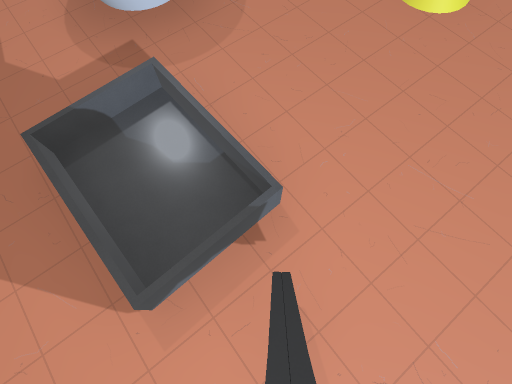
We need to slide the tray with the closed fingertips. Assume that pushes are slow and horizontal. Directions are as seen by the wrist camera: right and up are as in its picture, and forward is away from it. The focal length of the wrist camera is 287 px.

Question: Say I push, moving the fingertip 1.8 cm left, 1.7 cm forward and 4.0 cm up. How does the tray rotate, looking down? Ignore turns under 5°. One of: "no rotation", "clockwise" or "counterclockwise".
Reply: counterclockwise
